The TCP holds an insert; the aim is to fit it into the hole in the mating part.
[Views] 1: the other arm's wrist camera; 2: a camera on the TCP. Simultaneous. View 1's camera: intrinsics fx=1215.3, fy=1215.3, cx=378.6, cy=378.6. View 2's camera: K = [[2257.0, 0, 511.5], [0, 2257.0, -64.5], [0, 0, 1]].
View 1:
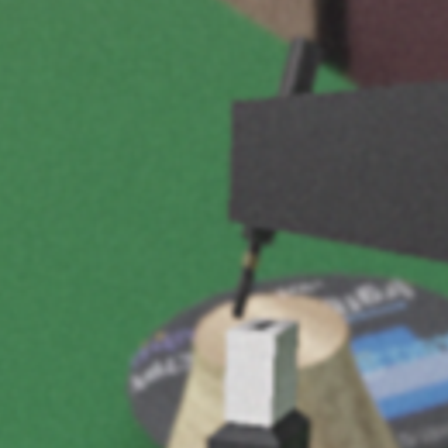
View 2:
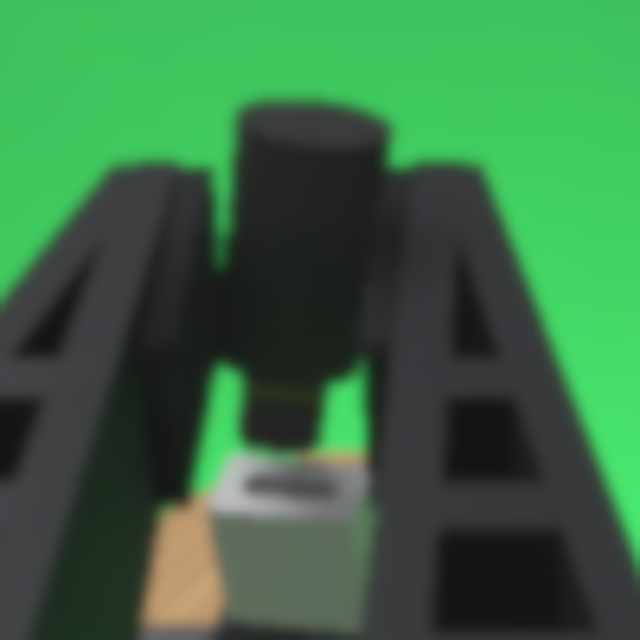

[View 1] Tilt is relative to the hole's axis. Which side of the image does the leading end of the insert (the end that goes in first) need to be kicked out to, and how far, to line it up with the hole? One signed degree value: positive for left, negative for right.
-12°
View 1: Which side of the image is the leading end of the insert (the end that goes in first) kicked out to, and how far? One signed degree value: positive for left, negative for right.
12°
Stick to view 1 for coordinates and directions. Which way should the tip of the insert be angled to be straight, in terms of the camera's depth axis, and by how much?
Away from the camera, 11°
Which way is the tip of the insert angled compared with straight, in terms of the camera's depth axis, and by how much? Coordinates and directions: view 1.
Toward the camera, 11°
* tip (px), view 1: [236, 319]
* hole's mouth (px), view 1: [265, 325]
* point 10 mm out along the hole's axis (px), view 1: [269, 231]
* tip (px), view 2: [278, 448]
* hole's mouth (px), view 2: [289, 487]
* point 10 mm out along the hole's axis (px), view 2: [268, 363]
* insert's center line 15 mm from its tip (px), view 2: [295, 294]
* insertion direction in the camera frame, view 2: [0.08, 0.87, 0.49]
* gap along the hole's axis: 0.6 mm
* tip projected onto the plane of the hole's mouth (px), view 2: [279, 455]
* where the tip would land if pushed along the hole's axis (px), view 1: [236, 325]
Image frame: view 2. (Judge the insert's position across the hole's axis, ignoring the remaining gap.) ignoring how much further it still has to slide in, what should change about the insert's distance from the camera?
make it closer
